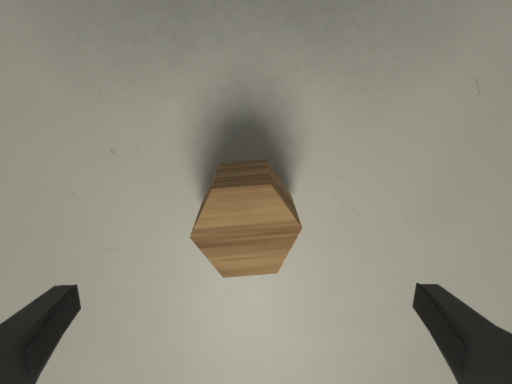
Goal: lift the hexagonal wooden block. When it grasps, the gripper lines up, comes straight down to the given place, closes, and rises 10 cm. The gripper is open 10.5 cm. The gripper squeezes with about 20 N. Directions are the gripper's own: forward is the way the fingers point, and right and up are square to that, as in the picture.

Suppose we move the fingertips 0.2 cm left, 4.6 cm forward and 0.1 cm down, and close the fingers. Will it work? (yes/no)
no

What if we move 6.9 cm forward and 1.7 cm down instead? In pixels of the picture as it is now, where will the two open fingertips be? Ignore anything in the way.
(143, 244) and (351, 243)

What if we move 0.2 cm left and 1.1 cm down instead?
(78, 324) and (403, 322)

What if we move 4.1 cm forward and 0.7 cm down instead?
(123, 253) and (371, 252)

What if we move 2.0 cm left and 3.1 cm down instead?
(33, 375) and (344, 372)

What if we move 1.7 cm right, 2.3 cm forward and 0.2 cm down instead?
(154, 263) and (432, 262)

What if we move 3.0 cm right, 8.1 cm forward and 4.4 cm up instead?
(201, 117) and (418, 118)

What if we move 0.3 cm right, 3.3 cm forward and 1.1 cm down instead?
(124, 272) and (382, 271)
